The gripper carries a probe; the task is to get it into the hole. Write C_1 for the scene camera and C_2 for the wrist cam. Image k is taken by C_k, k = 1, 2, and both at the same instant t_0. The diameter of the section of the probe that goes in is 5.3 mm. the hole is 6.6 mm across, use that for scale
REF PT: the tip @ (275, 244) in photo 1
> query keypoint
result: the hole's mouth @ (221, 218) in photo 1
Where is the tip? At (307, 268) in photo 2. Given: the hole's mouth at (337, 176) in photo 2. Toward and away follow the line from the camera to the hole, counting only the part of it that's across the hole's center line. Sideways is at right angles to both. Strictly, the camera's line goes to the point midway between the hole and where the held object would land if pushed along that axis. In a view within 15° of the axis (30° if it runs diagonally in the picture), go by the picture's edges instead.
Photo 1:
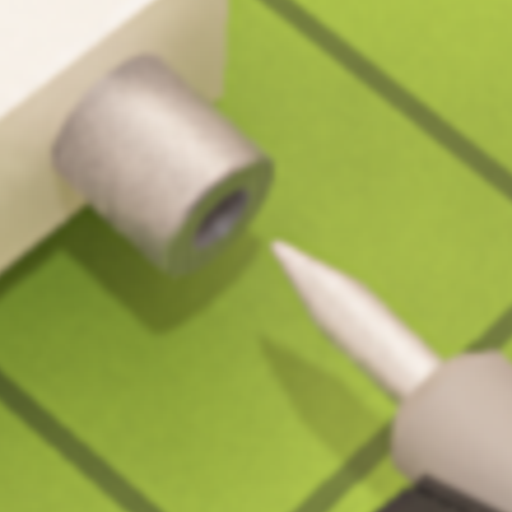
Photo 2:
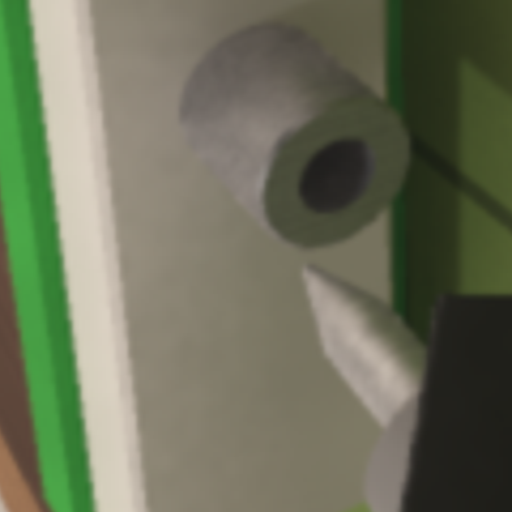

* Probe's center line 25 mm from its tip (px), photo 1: (484, 445)
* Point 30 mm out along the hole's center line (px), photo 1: (473, 450)
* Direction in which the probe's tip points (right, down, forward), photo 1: [-0.64, -0.65, 0.40]
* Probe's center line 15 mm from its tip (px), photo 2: (408, 392)
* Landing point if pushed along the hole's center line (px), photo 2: (260, 217)
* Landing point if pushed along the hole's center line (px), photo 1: (212, 187)
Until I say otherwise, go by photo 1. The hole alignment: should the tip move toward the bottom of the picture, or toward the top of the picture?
Down
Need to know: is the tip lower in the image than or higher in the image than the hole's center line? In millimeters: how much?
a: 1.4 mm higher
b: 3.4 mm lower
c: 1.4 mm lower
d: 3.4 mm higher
a
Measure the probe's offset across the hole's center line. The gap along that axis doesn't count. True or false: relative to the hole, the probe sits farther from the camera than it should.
False
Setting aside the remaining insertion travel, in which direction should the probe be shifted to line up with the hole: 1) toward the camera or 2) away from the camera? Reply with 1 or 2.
2
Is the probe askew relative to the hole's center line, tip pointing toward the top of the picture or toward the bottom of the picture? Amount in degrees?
Up, 1.2°
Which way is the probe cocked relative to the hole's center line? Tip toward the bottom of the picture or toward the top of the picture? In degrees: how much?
Up, 1.2°
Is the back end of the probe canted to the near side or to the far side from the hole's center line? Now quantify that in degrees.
Near side, 2.1°
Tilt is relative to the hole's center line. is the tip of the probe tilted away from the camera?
yes
